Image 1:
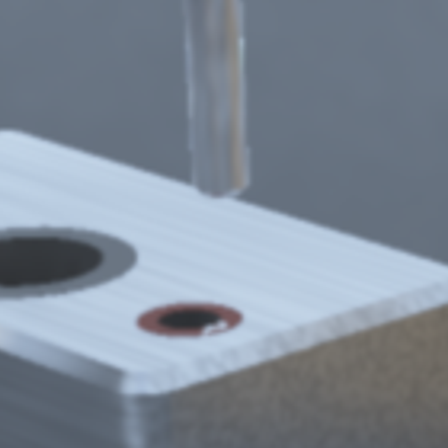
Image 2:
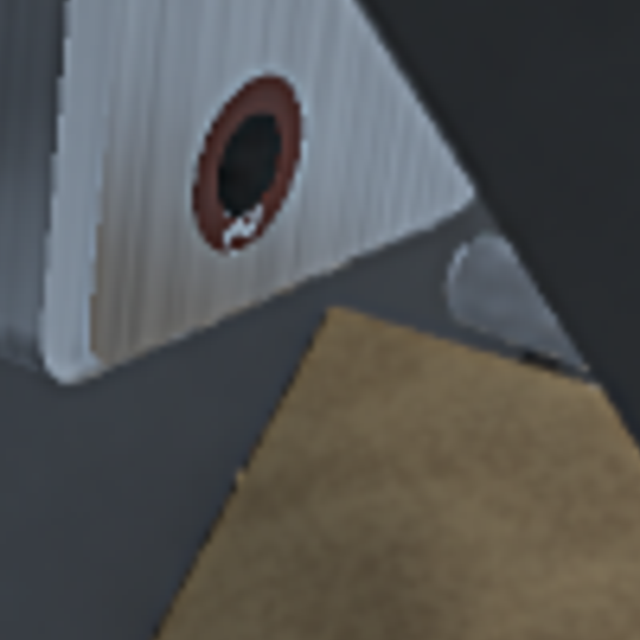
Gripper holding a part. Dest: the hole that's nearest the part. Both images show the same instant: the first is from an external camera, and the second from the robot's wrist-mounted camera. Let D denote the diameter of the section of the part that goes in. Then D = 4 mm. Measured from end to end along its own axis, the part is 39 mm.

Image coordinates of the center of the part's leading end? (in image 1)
[221, 192]
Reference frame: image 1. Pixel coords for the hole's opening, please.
[189, 320]
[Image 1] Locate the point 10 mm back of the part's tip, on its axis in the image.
[215, 57]
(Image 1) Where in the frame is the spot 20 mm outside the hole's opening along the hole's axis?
[176, 53]
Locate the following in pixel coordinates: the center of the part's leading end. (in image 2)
[463, 274]
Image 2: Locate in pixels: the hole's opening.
[248, 163]
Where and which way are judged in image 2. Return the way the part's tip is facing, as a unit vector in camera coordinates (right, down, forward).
[-0.91, -0.34, 0.23]
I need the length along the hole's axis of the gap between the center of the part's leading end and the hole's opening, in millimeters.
10 mm
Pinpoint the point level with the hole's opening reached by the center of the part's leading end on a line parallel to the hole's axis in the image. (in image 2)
[266, 203]
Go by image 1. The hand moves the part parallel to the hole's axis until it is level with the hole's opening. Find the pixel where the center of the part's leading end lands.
[227, 321]
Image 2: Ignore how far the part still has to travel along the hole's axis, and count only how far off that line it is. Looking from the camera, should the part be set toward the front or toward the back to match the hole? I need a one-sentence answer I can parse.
It should be set toward the front.
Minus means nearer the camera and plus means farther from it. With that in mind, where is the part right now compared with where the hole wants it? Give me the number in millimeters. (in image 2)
+2 mm
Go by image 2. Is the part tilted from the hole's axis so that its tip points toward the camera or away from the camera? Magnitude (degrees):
0°
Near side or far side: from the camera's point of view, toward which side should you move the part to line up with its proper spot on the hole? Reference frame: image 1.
Far side
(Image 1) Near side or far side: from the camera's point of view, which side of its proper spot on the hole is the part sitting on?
Near side
